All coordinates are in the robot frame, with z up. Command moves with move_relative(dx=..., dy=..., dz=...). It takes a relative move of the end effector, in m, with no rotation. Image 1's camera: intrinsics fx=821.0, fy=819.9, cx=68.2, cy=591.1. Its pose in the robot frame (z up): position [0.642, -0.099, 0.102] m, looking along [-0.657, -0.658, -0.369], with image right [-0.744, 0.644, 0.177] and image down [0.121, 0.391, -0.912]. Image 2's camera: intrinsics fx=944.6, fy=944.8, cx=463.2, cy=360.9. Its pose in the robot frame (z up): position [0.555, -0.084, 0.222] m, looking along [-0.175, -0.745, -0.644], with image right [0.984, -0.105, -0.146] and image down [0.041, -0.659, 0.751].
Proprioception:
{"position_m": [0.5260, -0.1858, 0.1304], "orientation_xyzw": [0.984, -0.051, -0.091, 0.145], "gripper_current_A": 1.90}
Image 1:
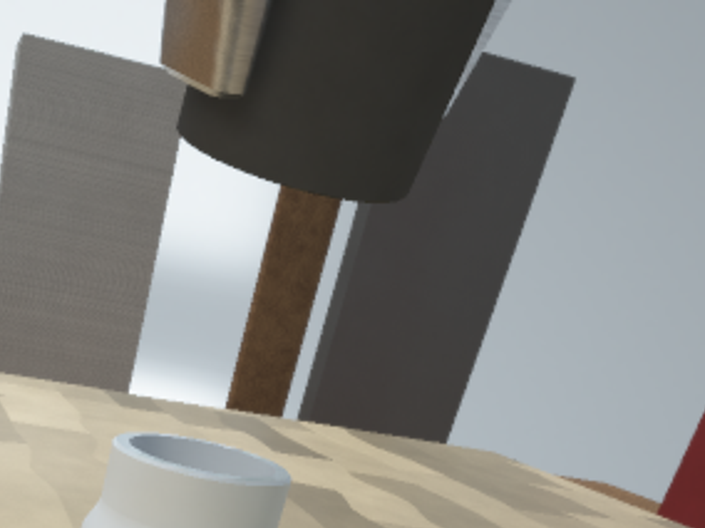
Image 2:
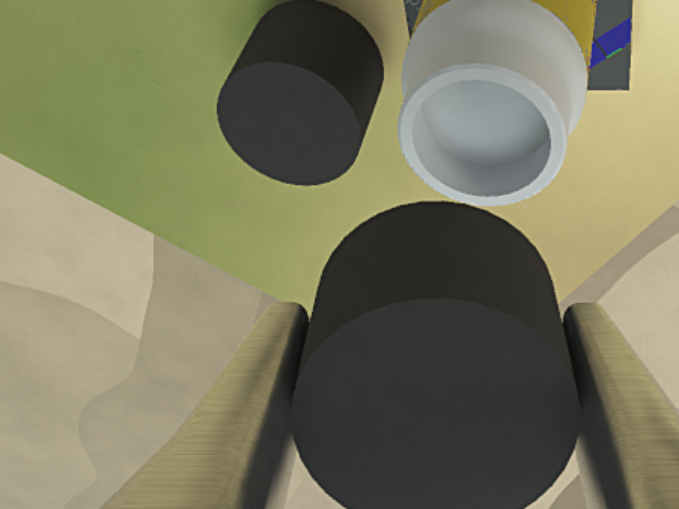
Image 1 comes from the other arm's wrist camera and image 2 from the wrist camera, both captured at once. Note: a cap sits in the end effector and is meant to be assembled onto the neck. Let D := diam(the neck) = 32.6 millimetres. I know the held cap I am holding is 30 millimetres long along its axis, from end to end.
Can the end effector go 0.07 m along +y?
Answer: move_relative(dx=0.0000, dy=0.0700, dz=0.0000)
